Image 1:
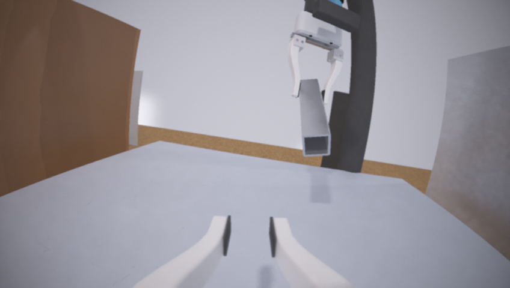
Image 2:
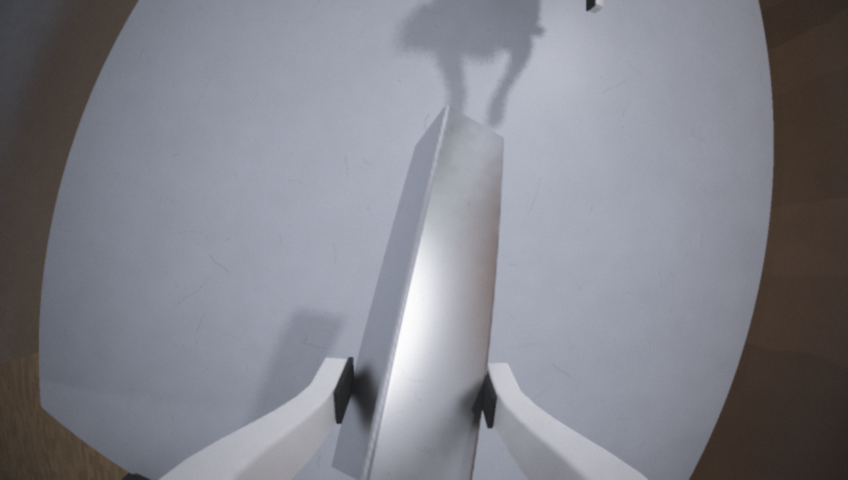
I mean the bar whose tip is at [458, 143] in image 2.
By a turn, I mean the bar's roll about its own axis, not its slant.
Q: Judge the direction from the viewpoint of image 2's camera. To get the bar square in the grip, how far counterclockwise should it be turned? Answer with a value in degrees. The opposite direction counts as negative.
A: 26
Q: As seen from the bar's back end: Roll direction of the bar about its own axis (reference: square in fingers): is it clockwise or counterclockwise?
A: Clockwise
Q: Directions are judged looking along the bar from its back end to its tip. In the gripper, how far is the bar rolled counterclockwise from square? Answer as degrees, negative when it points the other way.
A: -26
